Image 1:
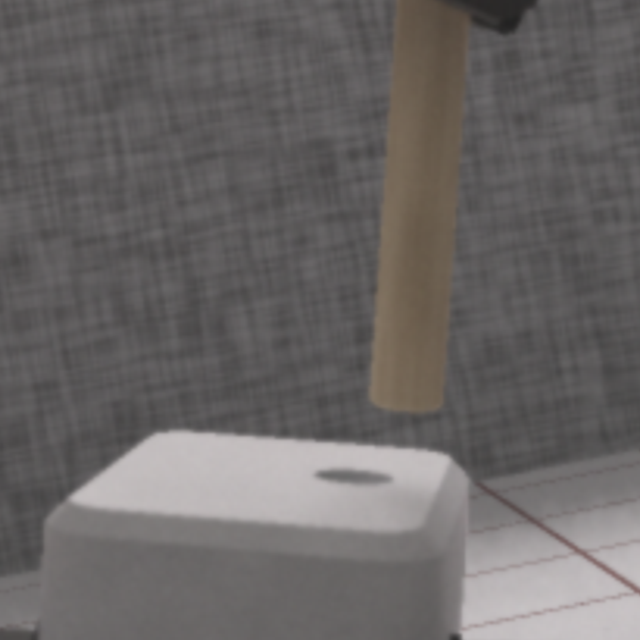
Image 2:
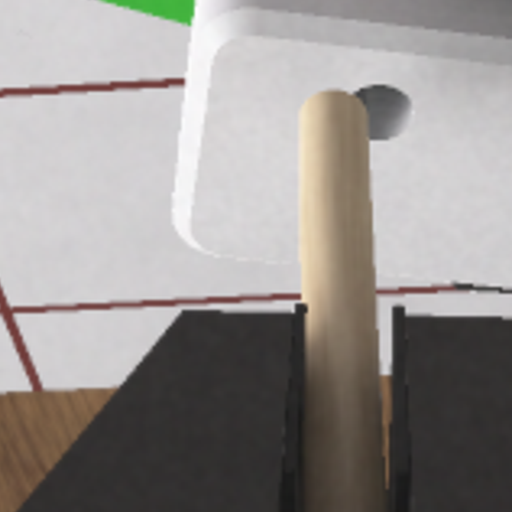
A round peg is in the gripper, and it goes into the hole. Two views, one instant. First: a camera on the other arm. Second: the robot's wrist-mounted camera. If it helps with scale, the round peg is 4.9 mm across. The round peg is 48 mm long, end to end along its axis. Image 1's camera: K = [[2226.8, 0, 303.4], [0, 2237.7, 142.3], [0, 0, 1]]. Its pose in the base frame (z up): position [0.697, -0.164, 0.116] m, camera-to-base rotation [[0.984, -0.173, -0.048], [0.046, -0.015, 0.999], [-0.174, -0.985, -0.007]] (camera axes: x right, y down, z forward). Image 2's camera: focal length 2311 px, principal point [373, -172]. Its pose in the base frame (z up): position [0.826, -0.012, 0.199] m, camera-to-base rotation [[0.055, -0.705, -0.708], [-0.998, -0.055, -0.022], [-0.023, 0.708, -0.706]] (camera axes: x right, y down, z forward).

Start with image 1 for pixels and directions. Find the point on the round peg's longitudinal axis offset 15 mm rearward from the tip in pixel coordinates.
[421, 182]
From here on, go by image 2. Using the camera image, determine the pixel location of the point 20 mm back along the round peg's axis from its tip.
[339, 308]
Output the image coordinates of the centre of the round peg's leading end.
[333, 114]
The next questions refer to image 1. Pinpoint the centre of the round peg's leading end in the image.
[405, 405]
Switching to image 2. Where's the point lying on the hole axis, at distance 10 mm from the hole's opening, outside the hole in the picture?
[379, 202]
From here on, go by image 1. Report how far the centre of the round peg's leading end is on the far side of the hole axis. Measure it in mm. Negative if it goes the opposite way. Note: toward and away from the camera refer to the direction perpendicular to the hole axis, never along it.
3.5
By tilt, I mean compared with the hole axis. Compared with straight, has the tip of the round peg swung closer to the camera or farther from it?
farther
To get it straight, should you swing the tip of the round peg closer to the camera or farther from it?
closer
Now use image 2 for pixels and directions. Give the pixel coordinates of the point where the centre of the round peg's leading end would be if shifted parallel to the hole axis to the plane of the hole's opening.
[333, 76]
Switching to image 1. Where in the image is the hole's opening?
[353, 476]
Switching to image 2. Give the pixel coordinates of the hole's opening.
[378, 112]
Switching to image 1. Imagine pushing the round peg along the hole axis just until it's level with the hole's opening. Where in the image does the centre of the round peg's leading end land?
[402, 470]
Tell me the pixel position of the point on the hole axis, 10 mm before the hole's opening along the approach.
[362, 324]
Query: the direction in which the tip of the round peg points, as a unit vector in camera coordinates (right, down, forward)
[-0.07, 1.00, 0.06]
